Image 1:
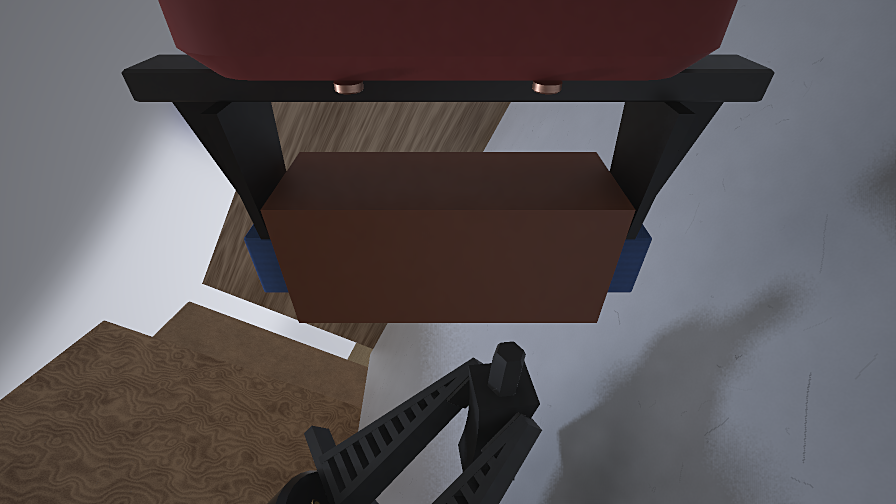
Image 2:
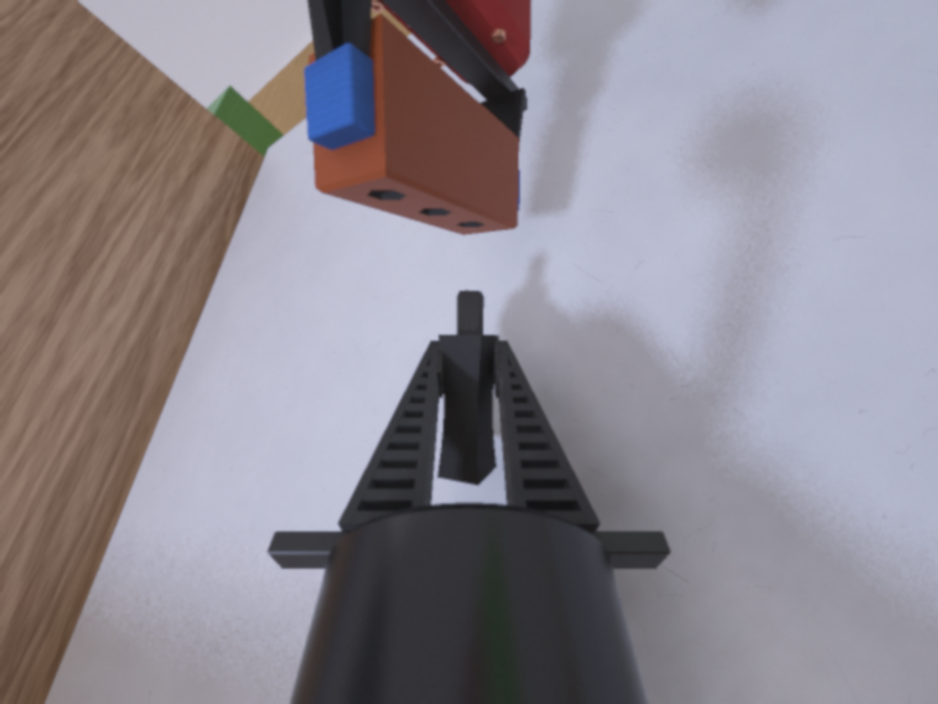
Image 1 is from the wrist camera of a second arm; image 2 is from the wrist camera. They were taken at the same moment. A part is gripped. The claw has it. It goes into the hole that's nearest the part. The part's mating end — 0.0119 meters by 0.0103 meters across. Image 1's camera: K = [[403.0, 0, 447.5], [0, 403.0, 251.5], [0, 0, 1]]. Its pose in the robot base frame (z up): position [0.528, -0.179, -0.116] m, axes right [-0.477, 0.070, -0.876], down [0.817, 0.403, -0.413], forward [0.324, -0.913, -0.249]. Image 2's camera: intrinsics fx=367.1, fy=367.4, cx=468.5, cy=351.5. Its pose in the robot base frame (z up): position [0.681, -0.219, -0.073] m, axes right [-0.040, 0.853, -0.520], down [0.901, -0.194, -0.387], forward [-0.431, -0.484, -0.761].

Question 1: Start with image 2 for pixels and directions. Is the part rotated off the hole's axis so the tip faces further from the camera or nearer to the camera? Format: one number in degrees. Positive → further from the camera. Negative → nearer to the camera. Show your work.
If it were straight, the part would be seen about 88° from end-on
It's seen about 85° from end-on
Its tail end leans 88 - 85 = 3° nearer to the camera, so its tip points further from the camera
So: 3
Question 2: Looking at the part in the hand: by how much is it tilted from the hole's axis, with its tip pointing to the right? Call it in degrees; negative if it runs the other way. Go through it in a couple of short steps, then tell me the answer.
Tip at [470, 291]
50 mm back along its center line: [468, 406]
If it were straight, that would be at [470, 405]
The difference has a component of 1.5 px to the left
At about 2.27 px/mm, that's 1.5 / 2.27 = 0.7 mm
Its tail end leans asin(0.7 / 50) = 1° that way, so its tip points to the right
So: 1
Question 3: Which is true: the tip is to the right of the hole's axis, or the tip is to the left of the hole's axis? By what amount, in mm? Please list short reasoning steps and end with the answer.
Tip at [470, 291], hole at [470, 224]
Gap along the axis ≈ 27.4 mm
Pushed straight in, it lands at [470, 224]
Its miss has a component of 0.0 px to the left
Scale that way ≈ 2.39 px/mm
Offset = 0.0 / 2.39 = 0.0 mm
So: 0.0 mm
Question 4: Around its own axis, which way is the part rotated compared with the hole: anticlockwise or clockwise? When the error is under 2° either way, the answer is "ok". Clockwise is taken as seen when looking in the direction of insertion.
clockwise
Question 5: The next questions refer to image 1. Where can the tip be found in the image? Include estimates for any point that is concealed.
[510, 351]
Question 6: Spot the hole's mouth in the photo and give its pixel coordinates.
[519, 293]
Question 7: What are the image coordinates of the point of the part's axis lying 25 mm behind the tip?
[500, 393]
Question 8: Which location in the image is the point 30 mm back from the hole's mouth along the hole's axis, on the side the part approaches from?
[509, 356]
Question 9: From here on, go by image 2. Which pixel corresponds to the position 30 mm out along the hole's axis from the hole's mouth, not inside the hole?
[470, 297]
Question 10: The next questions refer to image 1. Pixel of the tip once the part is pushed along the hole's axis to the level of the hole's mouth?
[519, 293]
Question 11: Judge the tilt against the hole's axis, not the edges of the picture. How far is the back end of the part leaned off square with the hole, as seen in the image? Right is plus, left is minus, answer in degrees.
-3°
